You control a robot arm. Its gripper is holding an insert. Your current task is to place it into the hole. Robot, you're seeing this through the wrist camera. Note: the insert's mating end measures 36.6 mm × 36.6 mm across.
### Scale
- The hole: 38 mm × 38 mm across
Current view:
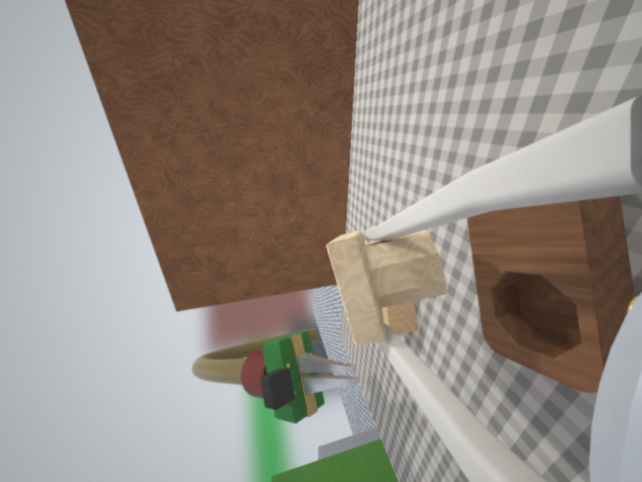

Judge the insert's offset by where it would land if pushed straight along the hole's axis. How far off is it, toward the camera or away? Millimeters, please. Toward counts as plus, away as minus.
-20.2 mm
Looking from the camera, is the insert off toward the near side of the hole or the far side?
Far side
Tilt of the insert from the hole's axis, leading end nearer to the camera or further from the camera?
nearer
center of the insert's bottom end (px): (433, 260)
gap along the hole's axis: 26.1 mm
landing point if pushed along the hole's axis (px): (470, 254)
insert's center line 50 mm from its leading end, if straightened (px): (353, 273)
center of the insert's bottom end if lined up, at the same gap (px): (484, 323)
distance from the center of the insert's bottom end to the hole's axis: 40.6 mm
